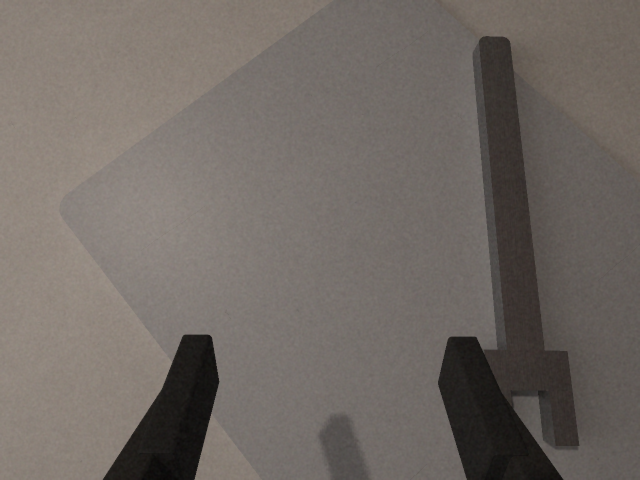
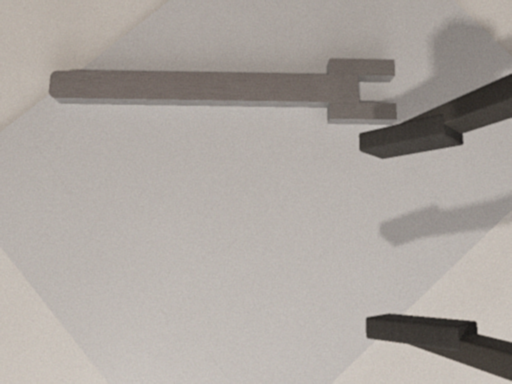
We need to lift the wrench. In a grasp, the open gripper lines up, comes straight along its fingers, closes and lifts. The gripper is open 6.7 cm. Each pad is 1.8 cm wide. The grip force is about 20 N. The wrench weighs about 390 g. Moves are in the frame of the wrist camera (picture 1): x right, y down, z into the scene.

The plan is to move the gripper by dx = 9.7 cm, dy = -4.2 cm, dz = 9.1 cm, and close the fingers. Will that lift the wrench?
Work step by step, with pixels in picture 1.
Open fingertips: [449, 226] and [579, 227]
Their height above the table: 1.3 cm
Way in: clear.
The fingers overlap it by 0.6 cm from their tips.
Width at the pads: 1.7 cm
Once gripped, the pads press on it head-on.
Weight: about 390 g
Center of mass: [509, 237]
The pads can hold that.
Answer: Yes.

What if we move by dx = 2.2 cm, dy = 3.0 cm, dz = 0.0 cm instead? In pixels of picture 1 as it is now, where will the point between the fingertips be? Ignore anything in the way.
[401, 462]

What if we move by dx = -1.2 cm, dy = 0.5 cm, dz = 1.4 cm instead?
[291, 361]
